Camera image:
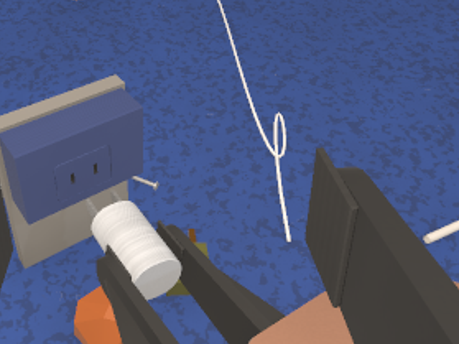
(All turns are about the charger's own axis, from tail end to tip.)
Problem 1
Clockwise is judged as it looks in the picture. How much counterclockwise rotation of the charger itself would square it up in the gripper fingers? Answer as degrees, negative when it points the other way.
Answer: -1
